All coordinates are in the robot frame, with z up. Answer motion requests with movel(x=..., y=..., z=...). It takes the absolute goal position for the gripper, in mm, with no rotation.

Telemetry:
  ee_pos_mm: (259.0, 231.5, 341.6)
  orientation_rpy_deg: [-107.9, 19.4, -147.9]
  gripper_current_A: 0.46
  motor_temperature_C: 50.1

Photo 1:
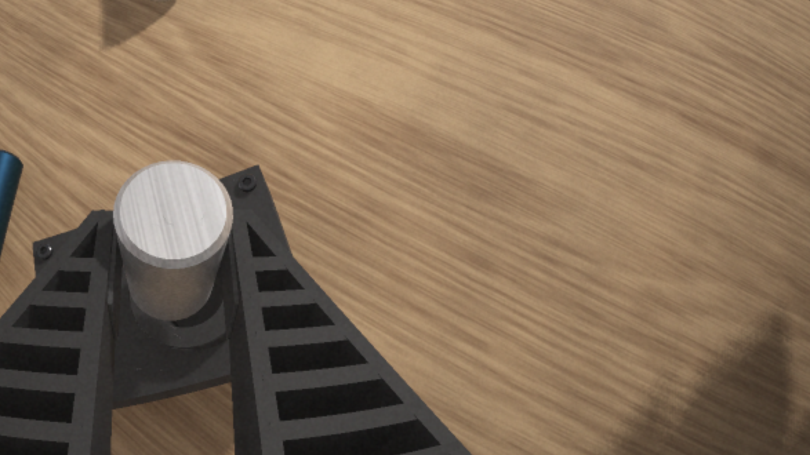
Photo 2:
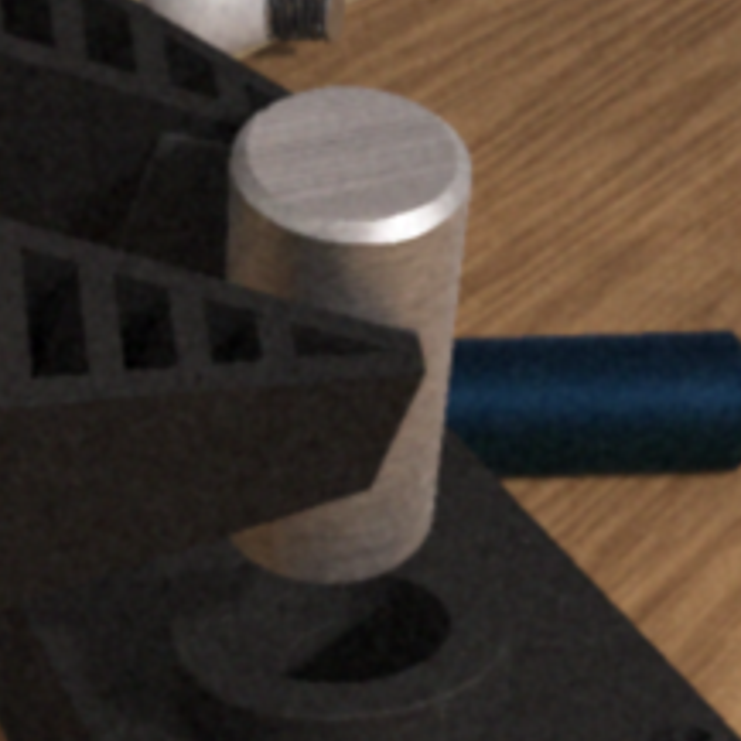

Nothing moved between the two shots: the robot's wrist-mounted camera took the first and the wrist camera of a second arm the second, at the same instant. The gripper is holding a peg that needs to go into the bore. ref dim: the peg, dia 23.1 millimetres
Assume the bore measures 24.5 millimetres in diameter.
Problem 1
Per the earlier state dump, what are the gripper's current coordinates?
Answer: (259.0, 231.5, 341.6)
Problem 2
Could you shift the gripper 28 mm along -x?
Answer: movel(x=231.0, y=231.5, z=341.6)
